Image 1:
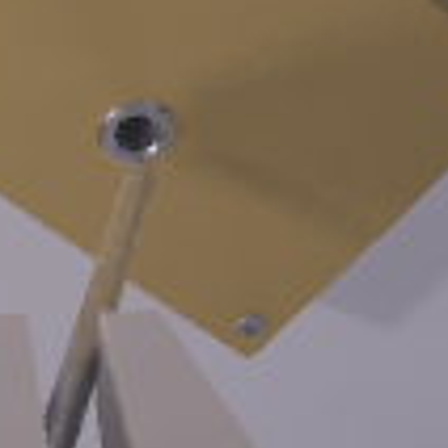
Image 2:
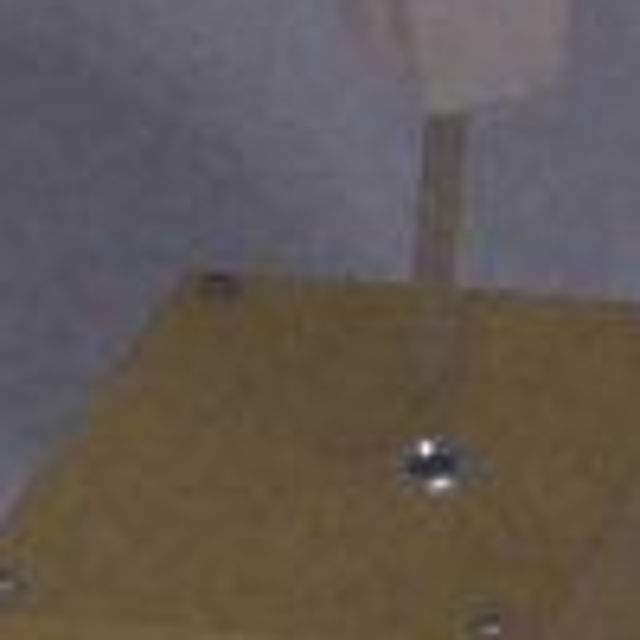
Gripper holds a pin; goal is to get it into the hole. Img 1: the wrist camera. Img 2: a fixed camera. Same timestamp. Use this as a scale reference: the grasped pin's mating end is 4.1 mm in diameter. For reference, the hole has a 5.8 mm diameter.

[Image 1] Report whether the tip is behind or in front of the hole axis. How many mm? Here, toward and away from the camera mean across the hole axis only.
0 mm
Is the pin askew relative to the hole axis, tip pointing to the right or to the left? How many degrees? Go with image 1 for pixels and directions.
17° right
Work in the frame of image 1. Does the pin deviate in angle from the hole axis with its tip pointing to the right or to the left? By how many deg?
17° right
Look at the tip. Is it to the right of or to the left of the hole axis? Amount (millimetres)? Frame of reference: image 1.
1 mm right
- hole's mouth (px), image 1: (136, 136)
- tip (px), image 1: (147, 156)
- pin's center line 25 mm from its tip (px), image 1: (113, 263)
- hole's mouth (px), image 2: (431, 460)
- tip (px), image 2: (420, 403)
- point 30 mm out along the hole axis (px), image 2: (408, 186)
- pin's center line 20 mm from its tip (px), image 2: (435, 250)
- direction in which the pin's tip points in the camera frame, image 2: [-0.14, 0.67, 0.73]
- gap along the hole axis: 6 mm
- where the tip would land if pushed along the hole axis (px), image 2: (425, 459)
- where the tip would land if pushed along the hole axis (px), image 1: (140, 133)
